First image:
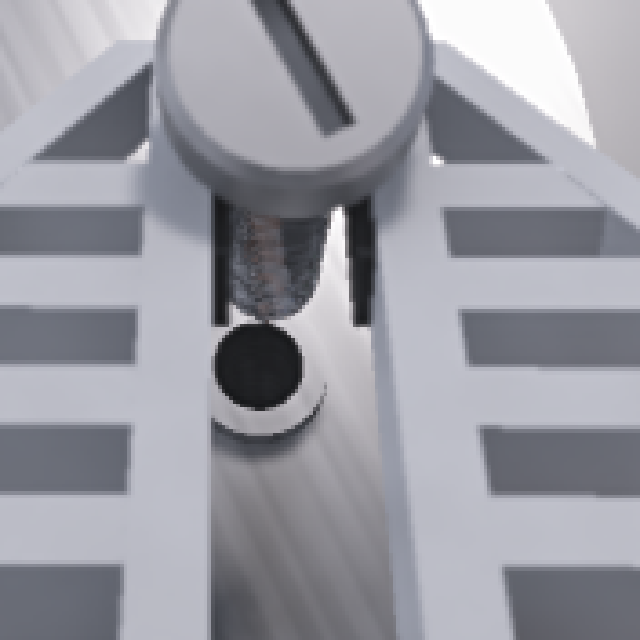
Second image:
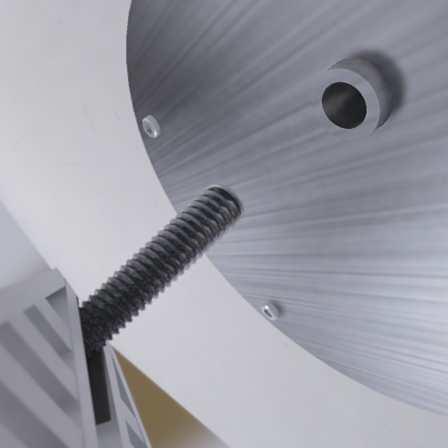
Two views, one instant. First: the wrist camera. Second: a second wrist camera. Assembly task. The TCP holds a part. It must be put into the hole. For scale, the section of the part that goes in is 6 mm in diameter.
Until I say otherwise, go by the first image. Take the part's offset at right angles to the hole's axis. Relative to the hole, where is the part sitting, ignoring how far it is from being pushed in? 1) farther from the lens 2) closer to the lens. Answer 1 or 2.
2
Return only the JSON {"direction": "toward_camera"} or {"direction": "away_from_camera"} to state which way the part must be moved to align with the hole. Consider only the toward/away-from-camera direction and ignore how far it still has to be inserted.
{"direction": "away_from_camera"}
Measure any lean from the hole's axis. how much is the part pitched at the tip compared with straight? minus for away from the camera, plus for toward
-8°
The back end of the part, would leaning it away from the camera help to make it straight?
Yes
